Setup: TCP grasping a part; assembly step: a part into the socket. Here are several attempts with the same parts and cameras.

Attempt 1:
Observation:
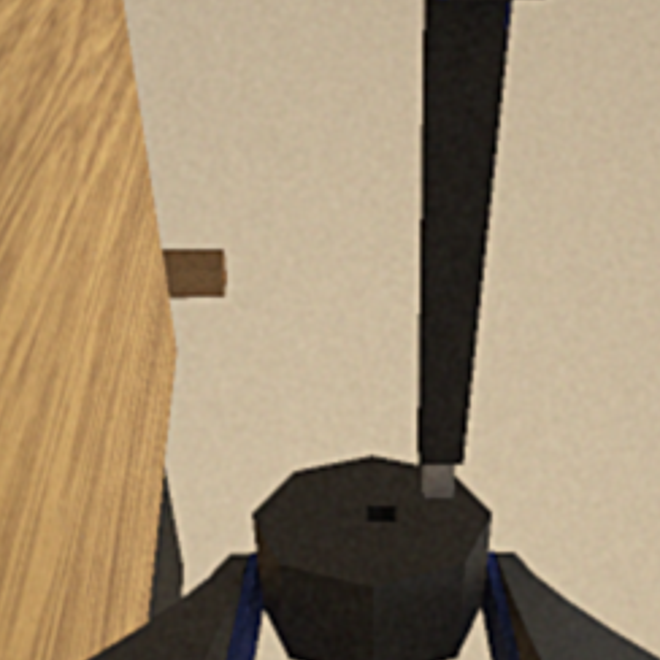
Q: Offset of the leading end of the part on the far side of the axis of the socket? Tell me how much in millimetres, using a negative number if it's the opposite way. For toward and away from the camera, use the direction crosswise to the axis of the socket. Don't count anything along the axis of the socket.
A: -4
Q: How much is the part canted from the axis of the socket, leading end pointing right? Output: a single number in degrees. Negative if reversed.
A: -0.3
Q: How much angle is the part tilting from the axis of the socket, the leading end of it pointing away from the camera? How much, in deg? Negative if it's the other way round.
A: -1.1

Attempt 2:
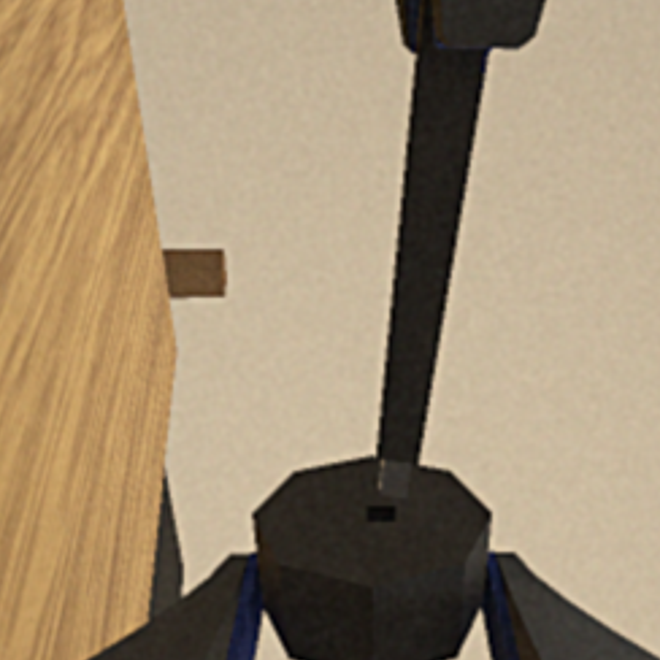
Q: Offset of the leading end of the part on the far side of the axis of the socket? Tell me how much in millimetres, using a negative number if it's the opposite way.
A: 0
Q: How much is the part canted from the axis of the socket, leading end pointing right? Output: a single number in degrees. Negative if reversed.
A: -6.7
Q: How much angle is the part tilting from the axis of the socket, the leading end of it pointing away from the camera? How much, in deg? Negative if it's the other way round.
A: -13.6
